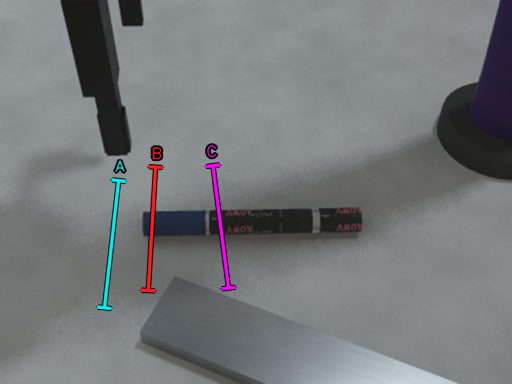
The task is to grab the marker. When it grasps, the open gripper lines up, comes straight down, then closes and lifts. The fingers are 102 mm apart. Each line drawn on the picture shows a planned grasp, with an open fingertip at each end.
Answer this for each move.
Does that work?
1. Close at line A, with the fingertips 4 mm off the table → No
